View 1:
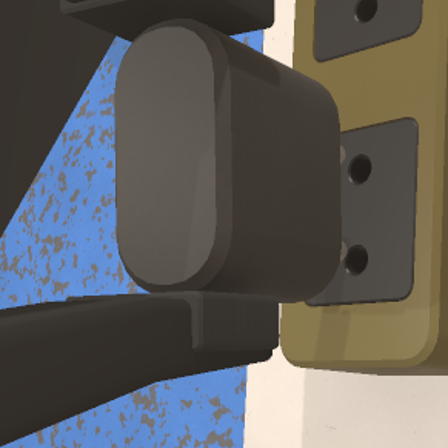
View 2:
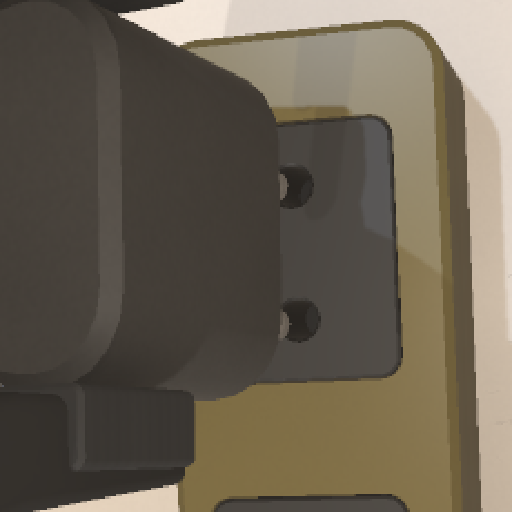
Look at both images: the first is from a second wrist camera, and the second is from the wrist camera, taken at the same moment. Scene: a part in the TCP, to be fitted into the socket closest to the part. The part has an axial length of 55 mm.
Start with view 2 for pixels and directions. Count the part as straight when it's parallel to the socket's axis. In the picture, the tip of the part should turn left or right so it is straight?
left
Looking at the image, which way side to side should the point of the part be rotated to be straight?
Left
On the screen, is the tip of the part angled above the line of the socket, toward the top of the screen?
No
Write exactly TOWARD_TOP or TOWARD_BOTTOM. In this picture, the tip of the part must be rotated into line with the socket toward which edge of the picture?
TOWARD_TOP
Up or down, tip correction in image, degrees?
Up 5.1°
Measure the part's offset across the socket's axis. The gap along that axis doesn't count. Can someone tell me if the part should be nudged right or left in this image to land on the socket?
It should be nudged right.
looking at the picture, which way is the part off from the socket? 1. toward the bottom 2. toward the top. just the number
1
